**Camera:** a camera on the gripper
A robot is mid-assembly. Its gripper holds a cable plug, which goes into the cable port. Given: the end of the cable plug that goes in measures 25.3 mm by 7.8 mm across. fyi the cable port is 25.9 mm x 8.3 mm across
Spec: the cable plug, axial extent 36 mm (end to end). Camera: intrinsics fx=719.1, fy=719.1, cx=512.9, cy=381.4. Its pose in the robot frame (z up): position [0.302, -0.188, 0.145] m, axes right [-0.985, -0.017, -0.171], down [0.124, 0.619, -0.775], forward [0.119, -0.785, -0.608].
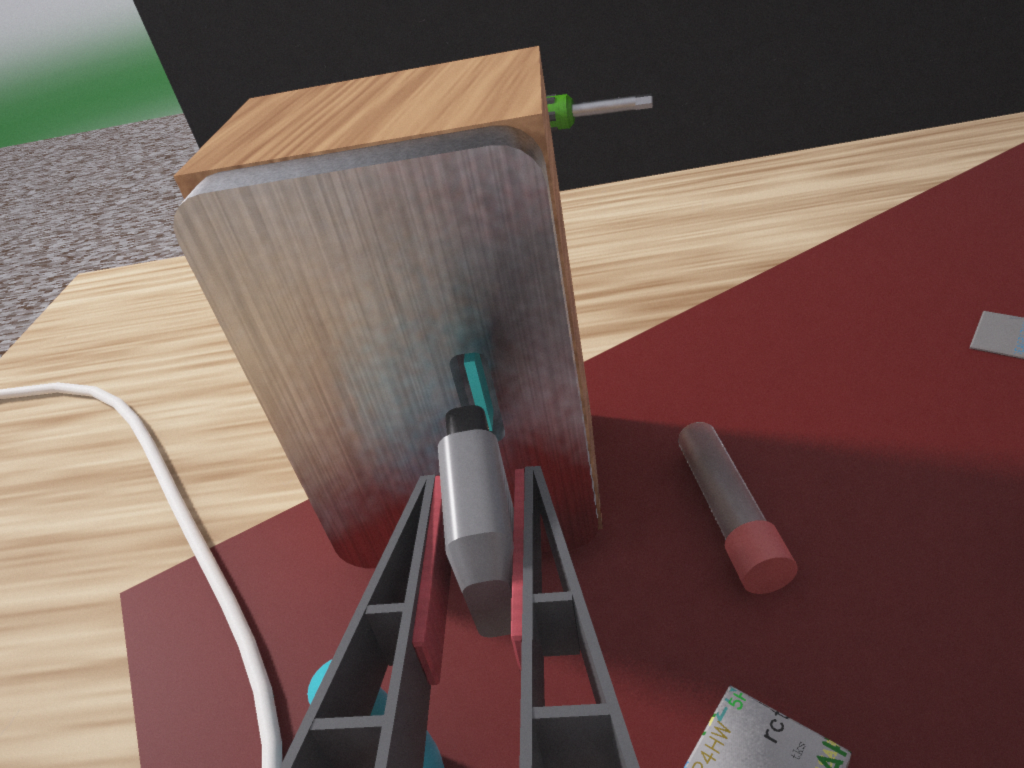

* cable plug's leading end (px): (473, 444)
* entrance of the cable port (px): (478, 400)
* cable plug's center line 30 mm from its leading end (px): (489, 578)
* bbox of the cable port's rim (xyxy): [446, 350, 507, 444]
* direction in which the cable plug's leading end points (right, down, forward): [-0.13, -0.73, 0.67]
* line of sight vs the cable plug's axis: 52°
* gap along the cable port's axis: 1.4 cm
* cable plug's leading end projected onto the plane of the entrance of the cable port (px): (477, 399)
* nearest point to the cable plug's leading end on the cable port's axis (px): (474, 445)
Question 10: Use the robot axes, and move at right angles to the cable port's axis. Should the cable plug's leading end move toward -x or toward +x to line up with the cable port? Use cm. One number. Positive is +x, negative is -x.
0.0
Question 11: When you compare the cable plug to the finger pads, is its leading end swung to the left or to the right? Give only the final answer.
left
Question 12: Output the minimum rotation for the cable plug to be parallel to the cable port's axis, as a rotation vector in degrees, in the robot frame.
[11, 0, -7]
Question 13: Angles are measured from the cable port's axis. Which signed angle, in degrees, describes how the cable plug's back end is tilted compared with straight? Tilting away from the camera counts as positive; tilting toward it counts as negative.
+8°
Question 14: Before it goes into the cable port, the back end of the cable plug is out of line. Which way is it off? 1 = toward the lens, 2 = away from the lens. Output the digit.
2
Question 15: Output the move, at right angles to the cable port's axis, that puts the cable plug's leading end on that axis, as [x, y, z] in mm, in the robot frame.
[-0.2, 0.0, -0.2]
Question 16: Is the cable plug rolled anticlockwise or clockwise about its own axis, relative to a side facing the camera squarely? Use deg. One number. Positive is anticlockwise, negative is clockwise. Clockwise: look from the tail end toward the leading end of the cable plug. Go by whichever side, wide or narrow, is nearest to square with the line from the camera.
6
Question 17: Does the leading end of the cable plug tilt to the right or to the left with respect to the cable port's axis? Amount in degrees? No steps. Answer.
left, 9°
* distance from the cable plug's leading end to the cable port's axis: 0.0 cm
